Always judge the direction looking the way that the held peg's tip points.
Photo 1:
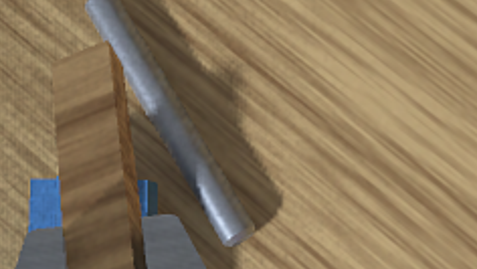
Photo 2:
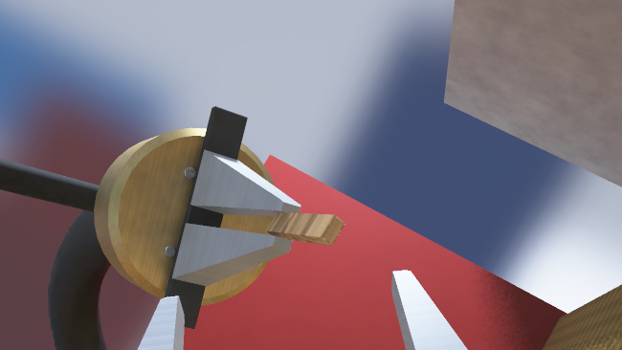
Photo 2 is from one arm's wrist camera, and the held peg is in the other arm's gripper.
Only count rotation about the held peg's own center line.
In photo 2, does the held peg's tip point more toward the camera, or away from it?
toward
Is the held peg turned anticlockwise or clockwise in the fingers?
anticlockwise
